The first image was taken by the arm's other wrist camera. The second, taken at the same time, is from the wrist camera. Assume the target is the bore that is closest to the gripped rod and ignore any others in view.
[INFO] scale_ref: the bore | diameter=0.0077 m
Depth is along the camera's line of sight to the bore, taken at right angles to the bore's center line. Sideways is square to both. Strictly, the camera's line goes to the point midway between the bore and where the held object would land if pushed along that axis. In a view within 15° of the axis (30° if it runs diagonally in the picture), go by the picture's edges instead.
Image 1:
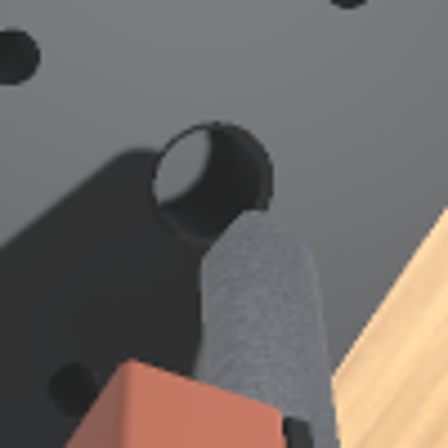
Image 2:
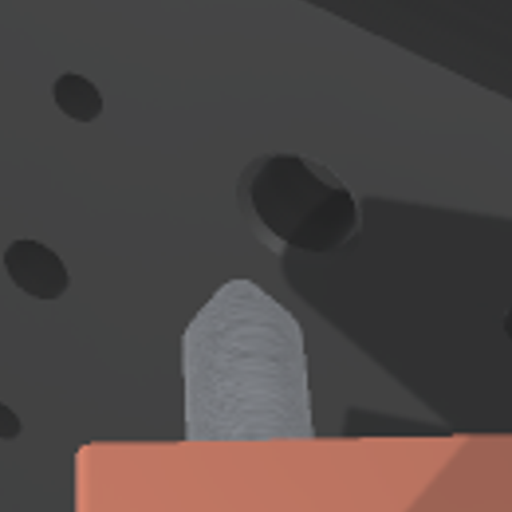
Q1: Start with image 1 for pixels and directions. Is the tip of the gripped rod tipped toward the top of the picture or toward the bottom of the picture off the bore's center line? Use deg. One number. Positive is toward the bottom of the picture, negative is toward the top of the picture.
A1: -25

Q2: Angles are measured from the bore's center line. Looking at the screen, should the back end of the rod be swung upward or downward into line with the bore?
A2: upward

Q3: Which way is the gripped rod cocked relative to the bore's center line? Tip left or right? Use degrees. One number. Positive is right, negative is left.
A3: 12

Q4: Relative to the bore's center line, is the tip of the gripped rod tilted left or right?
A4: Right
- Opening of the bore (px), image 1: (211, 186)
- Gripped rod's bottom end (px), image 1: (253, 225)
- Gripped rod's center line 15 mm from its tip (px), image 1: (270, 393)
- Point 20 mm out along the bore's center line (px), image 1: (305, 271)
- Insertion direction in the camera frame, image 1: [-0.27, -0.20, 0.94]
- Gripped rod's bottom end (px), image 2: (239, 294)
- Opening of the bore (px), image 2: (298, 209)
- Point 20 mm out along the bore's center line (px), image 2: (165, 394)
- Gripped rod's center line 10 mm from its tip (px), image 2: (247, 406)
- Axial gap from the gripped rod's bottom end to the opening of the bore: 9.7 mm
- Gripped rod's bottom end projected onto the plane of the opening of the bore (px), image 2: (300, 210)
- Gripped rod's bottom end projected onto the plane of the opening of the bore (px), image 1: (211, 187)

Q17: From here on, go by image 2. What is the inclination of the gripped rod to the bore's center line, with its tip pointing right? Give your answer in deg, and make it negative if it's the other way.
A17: -26

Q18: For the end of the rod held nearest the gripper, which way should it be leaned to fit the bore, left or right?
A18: left
